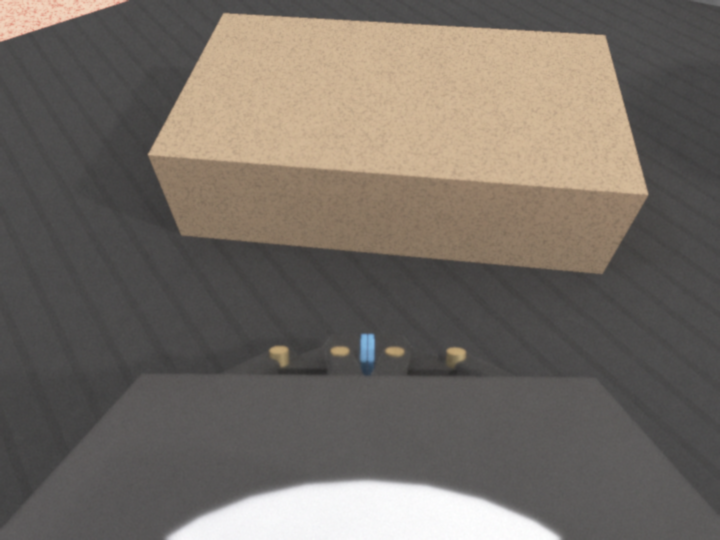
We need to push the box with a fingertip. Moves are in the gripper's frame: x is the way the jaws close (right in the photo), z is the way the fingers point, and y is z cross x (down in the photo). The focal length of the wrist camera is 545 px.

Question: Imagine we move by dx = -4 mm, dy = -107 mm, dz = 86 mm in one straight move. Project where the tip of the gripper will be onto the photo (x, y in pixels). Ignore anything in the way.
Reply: (359, 15)

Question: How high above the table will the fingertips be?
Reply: 47 mm

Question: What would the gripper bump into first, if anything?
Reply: The box
